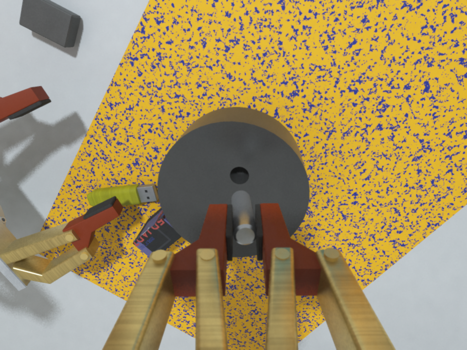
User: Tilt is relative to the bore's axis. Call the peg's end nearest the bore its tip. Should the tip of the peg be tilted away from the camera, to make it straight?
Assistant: No
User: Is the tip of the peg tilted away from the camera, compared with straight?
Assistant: Yes
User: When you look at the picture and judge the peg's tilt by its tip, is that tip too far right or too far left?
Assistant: The tip is too far left.
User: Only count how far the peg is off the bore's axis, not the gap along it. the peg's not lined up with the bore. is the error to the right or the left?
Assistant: to the right
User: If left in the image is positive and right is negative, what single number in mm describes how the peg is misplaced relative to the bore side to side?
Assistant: -3 mm
